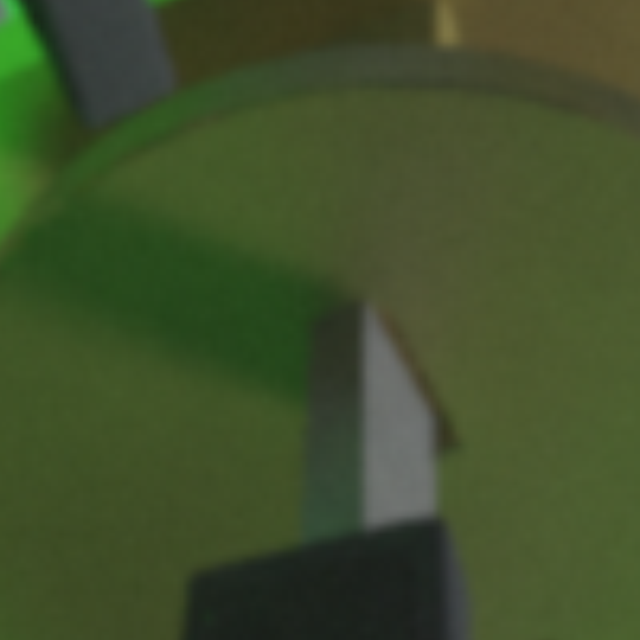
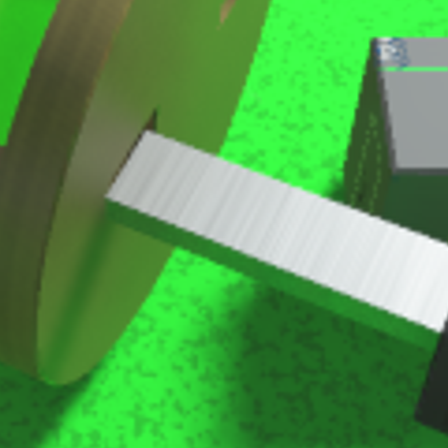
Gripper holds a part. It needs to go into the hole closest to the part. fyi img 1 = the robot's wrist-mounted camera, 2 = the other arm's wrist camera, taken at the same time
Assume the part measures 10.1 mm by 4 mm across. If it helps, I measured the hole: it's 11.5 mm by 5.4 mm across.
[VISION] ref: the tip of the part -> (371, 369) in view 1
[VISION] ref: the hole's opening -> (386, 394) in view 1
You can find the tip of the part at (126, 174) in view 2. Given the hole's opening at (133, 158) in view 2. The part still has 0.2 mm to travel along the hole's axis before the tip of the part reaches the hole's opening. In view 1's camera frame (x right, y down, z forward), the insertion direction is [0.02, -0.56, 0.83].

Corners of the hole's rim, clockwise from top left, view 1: (312, 341), (385, 310), (459, 446), (388, 475)
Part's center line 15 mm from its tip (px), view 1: (371, 487)
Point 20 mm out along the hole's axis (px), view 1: (383, 560)
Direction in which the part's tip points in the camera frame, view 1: [0.00, -0.56, 0.83]
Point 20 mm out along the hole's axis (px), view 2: (305, 227)
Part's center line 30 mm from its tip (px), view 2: (391, 278)
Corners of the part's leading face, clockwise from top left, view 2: (146, 130), (146, 152), (105, 218), (105, 197)
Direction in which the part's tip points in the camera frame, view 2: [-0.88, -0.33, 0.35]
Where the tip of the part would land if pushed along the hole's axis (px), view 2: (124, 173)
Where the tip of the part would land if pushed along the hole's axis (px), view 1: (371, 368)

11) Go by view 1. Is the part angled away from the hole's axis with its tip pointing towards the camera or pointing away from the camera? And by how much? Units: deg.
0 degrees

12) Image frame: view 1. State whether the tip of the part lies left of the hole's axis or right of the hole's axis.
Left

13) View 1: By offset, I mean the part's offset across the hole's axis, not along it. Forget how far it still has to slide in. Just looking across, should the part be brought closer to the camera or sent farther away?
farther away

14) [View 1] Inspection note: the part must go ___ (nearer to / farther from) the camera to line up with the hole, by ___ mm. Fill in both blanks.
Farther from, 2.0 mm

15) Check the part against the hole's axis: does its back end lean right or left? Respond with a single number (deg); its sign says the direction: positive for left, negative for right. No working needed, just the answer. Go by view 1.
-1
